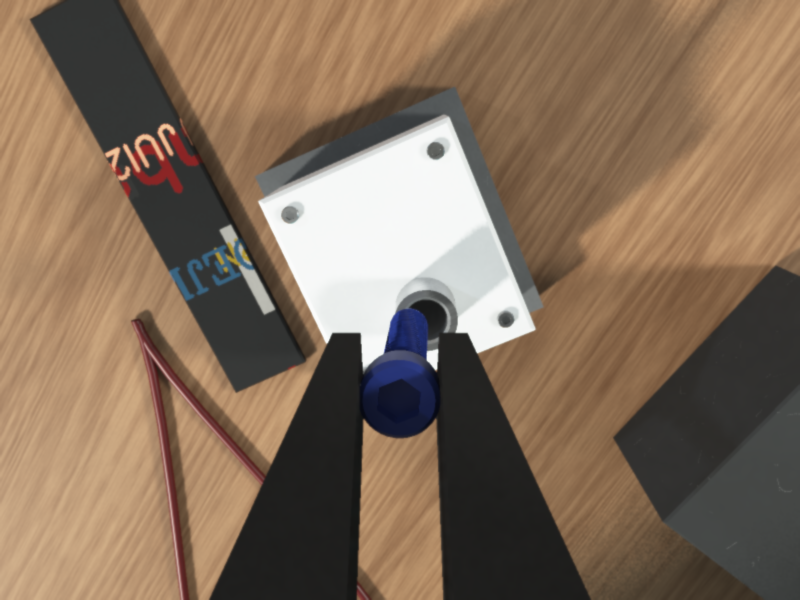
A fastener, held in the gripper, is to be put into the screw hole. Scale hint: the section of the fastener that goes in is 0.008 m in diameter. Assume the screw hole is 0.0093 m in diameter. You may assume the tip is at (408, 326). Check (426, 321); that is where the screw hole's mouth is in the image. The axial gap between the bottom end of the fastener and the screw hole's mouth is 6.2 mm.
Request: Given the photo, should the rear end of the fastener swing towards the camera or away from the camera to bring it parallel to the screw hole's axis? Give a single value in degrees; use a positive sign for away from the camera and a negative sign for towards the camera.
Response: 2
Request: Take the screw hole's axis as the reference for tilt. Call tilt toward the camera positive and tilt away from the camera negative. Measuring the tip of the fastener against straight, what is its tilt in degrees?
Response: -2°
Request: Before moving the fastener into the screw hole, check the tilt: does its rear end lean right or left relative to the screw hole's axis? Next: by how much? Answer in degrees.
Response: Left, 1 deg
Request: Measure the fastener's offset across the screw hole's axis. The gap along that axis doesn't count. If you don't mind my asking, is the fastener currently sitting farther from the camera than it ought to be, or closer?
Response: closer
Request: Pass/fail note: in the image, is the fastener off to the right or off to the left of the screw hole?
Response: Off to the left
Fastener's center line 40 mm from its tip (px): (400, 391)
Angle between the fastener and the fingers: 33 deg
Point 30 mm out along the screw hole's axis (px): (428, 368)
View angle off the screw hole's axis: 16 deg
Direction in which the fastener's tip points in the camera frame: [0.04, -0.21, 0.98]
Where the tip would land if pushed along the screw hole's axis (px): (409, 318)
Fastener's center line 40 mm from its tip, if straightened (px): (406, 400)
